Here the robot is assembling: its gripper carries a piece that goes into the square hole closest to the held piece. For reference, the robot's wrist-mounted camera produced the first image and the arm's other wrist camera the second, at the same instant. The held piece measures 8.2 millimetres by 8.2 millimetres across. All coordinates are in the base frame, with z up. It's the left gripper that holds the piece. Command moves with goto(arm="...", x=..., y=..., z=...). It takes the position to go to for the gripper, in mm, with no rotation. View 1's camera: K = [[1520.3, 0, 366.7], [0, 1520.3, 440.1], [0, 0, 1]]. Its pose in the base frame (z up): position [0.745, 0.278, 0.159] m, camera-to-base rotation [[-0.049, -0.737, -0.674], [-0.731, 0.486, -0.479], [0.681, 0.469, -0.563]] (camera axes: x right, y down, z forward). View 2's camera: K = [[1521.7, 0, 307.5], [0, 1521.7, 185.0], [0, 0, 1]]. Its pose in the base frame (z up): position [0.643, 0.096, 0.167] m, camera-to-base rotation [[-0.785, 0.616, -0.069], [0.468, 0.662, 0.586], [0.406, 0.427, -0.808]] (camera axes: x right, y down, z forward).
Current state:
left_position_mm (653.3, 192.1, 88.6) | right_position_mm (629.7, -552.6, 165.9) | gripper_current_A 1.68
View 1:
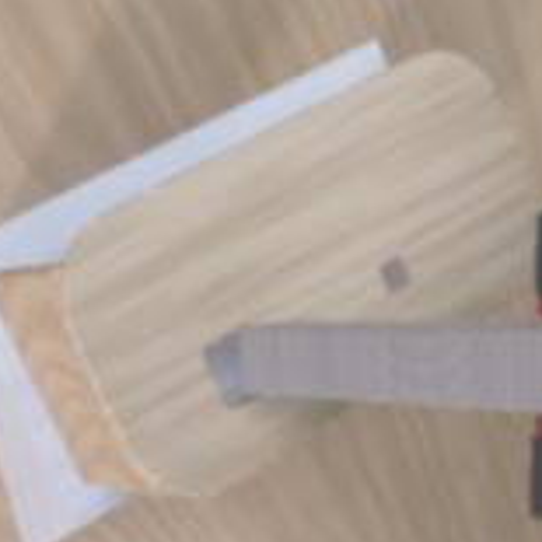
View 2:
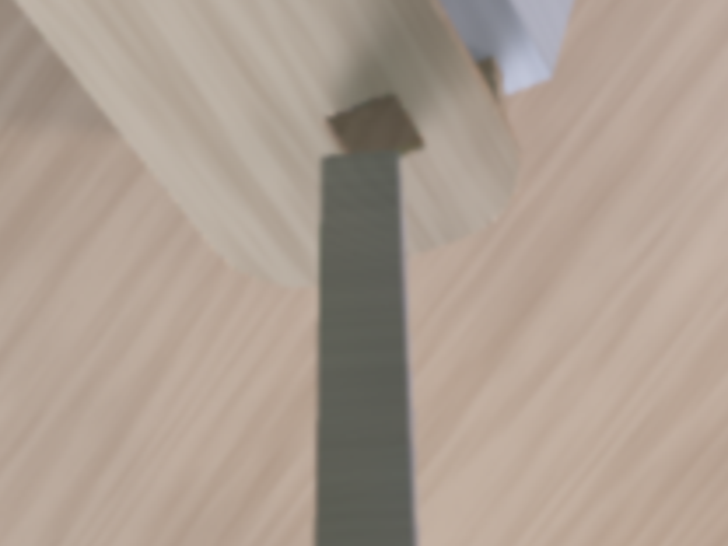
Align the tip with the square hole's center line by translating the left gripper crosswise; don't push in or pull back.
goto(arm="left", x=652.2, y=192.2, z=89.2)
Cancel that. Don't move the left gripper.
goto(arm="left", x=653.3, y=192.1, z=88.6)
